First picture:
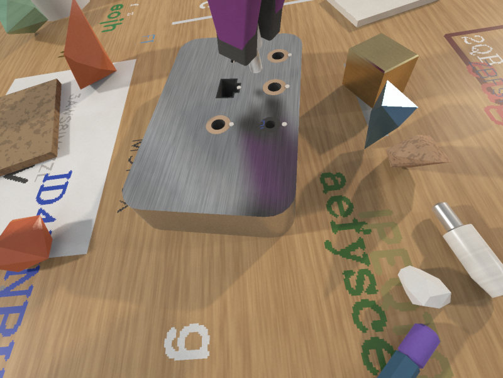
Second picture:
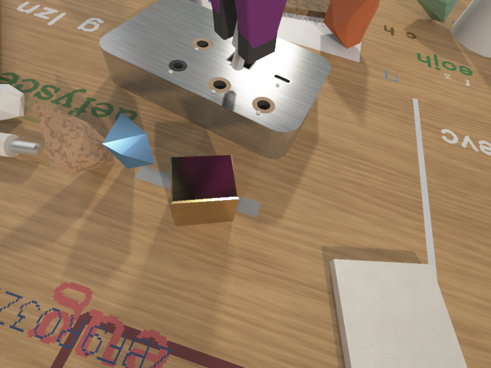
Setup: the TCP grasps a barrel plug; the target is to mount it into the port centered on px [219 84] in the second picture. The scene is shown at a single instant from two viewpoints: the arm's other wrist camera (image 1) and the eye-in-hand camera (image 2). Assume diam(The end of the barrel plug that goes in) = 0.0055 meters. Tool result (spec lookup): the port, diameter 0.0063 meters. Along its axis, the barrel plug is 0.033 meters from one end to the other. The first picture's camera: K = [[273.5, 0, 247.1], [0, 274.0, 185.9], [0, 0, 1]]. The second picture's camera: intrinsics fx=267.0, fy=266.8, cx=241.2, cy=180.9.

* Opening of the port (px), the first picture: [274, 87]
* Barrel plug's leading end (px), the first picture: [256, 70]
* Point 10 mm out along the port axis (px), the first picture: [273, 67]
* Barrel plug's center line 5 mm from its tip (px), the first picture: [254, 60]
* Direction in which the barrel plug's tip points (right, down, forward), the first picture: [0.24, 0.58, 0.78]
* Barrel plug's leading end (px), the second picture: [236, 68]
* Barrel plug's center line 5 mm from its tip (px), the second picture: [239, 58]
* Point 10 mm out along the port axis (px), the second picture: [221, 66]
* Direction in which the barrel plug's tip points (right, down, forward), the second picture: [-0.26, 0.57, 0.78]
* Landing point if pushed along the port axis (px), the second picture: [235, 79]
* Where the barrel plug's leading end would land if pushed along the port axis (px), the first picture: [258, 81]

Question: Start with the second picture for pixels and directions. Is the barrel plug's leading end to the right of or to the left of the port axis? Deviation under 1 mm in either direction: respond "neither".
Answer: Right

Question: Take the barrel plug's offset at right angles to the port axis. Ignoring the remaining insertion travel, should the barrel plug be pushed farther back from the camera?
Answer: No.

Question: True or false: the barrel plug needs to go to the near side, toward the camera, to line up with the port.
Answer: True

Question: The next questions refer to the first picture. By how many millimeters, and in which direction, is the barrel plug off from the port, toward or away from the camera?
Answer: 5.1 mm away from the camera
